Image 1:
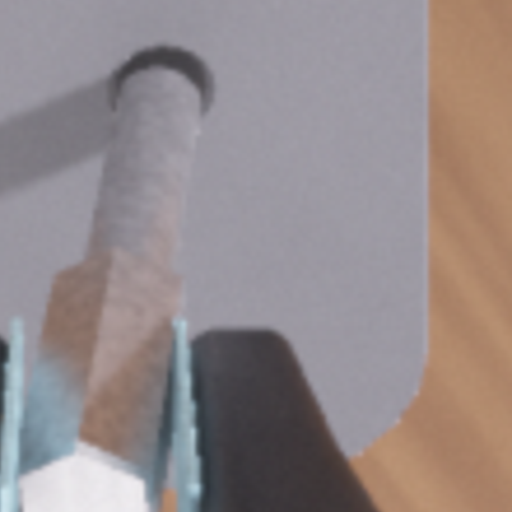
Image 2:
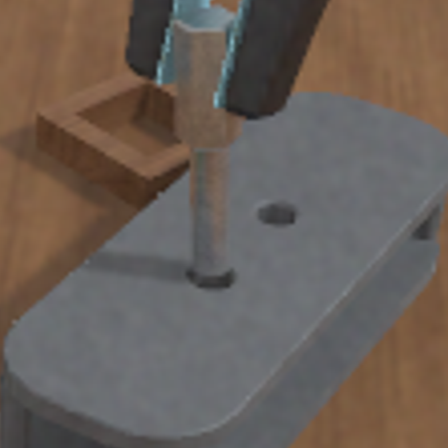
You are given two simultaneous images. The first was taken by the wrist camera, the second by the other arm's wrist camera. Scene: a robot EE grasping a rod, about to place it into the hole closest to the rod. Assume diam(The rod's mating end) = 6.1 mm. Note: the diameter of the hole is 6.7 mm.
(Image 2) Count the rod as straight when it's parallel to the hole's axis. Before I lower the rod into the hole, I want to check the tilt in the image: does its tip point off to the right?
Yes
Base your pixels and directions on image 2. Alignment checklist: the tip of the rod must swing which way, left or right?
left
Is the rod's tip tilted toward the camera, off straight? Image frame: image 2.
Yes.
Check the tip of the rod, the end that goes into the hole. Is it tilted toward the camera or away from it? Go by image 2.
Toward the camera
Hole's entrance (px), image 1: [160, 90]
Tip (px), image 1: [159, 102]
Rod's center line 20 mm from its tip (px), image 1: [126, 278]
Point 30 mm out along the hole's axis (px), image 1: [175, 365]
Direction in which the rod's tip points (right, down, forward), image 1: [0.13, -0.64, 0.76]
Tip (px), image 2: [211, 267]
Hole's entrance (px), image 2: [211, 275]
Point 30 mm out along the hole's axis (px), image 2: [231, 107]
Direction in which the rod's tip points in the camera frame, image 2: [0.04, 0.79, 0.61]
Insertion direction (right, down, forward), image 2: [-0.07, 0.74, 0.67]
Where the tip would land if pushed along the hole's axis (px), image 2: [210, 275]
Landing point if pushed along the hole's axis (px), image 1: [158, 90]
